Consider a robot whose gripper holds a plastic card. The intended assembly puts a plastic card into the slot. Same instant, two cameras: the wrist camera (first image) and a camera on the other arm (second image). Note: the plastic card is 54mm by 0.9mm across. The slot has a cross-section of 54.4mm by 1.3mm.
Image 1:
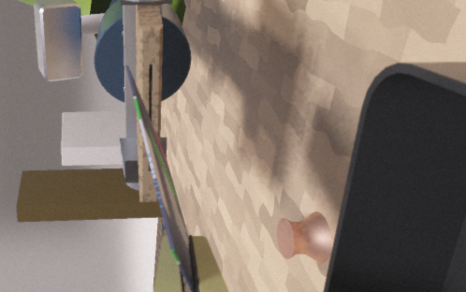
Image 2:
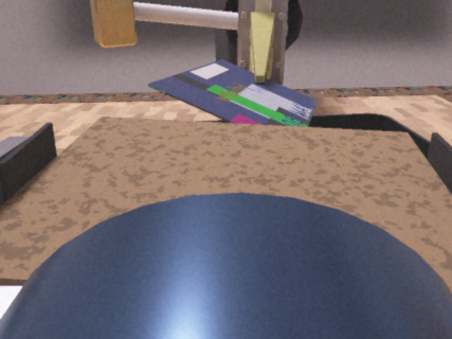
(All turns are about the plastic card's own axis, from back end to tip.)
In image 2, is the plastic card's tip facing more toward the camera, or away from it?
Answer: Toward
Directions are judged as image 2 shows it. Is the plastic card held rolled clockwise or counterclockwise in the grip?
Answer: Clockwise
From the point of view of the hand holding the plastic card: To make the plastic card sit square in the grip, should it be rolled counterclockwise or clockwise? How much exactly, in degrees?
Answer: 18° clockwise
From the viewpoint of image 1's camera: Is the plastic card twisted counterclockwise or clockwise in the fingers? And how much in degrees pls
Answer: 18° counterclockwise
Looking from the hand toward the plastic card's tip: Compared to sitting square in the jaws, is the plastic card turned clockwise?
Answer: No
